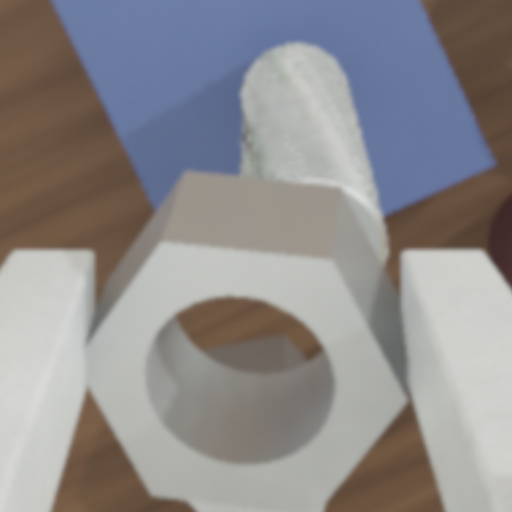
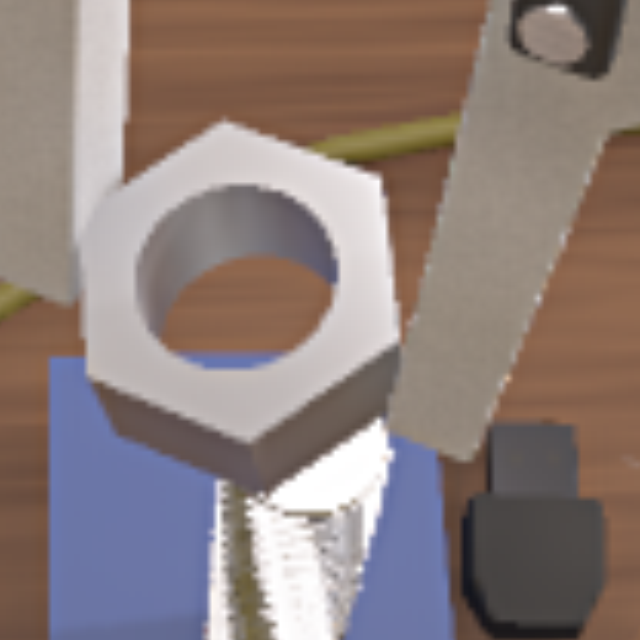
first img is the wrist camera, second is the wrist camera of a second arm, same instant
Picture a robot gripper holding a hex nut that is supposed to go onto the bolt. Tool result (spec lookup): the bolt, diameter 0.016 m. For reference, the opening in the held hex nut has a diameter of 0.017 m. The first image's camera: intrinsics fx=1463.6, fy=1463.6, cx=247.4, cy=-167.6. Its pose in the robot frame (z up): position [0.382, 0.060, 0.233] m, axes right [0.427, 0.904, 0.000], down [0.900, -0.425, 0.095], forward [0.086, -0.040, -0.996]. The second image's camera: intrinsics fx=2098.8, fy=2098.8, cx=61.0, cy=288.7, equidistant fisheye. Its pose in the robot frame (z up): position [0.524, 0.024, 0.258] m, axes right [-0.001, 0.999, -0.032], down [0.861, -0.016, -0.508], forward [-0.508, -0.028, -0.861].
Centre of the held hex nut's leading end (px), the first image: x=256, y=297
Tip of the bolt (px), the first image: x=313, y=249
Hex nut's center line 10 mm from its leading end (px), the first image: x=244, y=357
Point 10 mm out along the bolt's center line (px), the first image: x=318, y=287
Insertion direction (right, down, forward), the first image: [0.00, -0.09, 1.00]
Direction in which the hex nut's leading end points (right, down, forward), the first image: [0.12, -0.24, 0.96]
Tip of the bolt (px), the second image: x=306, y=440
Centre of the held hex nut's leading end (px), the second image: x=255, y=341
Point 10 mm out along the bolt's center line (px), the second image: x=314, y=390
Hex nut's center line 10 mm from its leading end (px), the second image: x=240, y=294
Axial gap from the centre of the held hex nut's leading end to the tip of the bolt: 13.6 mm
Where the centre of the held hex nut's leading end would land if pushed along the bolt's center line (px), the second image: x=248, y=412
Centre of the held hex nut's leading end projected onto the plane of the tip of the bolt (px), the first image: x=255, y=244
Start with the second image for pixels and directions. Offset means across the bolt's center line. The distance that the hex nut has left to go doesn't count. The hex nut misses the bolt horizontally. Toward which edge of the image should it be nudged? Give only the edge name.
right
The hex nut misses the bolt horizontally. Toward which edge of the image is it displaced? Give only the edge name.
left
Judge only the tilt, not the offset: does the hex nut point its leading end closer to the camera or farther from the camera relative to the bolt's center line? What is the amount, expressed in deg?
6 degrees farther
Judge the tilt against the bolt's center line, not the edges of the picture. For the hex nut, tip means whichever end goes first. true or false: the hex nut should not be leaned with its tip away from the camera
true
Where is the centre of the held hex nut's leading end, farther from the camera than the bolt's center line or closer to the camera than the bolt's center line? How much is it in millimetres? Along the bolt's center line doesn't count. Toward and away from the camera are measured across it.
2.2 mm farther
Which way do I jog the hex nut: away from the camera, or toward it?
toward
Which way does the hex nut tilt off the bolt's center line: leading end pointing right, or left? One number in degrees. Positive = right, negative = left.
9
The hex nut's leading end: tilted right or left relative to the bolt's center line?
Right
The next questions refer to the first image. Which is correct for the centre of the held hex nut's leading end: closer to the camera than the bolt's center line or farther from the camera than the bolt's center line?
Closer
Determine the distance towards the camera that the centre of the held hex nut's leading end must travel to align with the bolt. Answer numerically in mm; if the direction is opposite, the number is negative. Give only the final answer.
-0.9
